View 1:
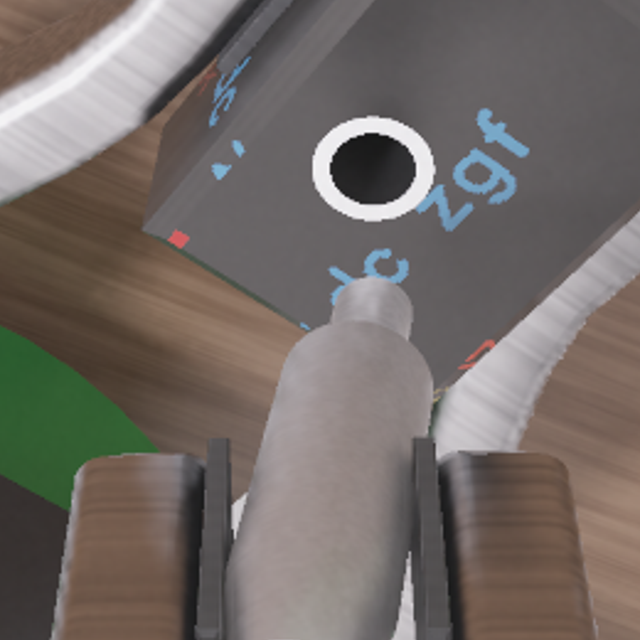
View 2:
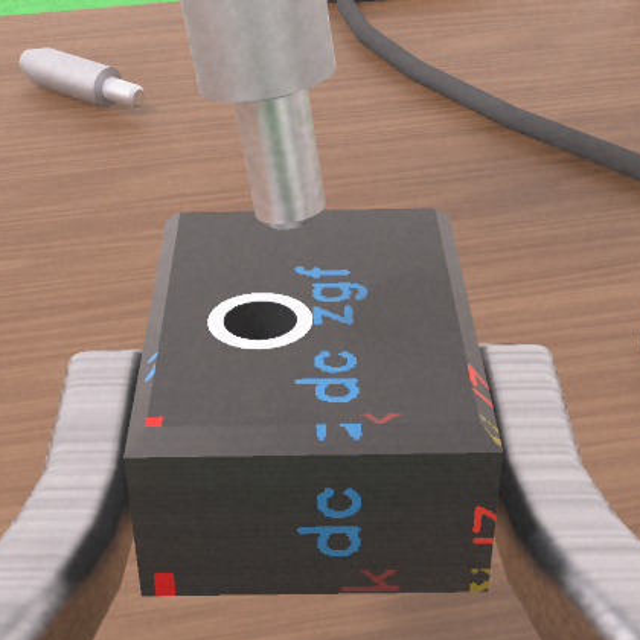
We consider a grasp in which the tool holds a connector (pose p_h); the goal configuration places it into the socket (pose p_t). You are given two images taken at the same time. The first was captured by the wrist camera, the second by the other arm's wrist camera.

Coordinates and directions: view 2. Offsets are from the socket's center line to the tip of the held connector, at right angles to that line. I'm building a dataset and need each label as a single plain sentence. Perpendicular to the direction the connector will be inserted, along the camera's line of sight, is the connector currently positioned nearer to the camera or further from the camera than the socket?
It is positioned nearer to the camera.
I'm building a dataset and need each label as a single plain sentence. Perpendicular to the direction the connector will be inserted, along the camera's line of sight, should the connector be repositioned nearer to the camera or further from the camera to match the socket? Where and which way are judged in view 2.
It should be repositioned further from the camera.
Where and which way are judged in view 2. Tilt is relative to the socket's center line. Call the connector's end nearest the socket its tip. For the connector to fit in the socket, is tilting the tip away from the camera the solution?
Yes
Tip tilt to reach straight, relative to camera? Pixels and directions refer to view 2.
5° away from the camera.
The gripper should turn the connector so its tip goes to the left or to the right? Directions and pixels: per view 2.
So the tip goes to the left.
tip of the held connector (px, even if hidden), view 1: (374, 306)
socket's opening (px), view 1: (373, 169)
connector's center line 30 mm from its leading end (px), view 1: (319, 558)
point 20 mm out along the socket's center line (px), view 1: (360, 344)
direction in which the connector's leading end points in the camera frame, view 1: [0.16, -0.58, 0.80]
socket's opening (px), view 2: (260, 320)
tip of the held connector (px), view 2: (292, 218)
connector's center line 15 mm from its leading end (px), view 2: (257, 22)
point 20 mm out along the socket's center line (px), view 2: (251, 91)
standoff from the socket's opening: 11 mm
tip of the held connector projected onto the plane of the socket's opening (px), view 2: (294, 338)
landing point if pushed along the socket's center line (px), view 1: (380, 215)
